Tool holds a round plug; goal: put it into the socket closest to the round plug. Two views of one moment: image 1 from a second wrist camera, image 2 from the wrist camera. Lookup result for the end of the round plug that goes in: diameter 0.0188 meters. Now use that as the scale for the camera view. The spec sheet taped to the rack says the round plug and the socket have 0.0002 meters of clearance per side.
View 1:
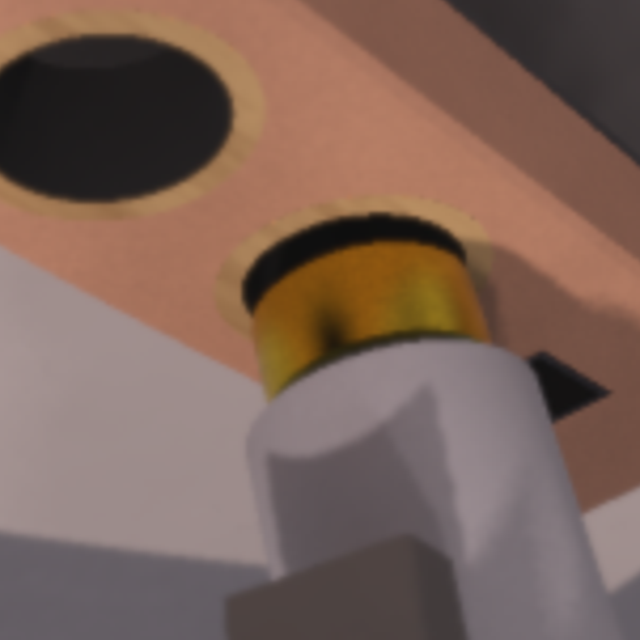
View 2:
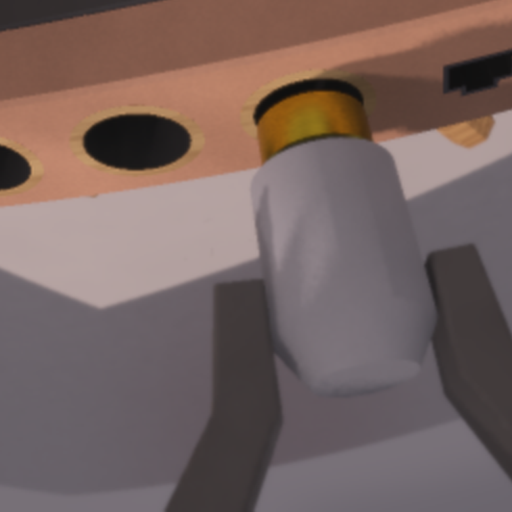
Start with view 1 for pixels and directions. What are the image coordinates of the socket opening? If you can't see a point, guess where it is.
(354, 280)
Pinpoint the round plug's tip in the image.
(355, 285)
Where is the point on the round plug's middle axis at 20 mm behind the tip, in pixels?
(410, 490)
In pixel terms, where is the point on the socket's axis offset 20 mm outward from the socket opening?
(393, 489)
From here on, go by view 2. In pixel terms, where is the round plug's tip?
(309, 113)
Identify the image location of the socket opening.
(308, 110)
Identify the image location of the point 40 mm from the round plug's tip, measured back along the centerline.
(354, 326)
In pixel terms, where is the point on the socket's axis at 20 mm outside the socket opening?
(328, 212)
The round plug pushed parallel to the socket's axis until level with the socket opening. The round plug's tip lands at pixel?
(308, 110)
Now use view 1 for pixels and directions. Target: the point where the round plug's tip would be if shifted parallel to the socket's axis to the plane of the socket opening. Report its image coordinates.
(354, 280)
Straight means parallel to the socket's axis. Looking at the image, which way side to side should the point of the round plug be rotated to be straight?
Right
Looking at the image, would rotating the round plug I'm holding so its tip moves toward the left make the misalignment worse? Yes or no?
Yes
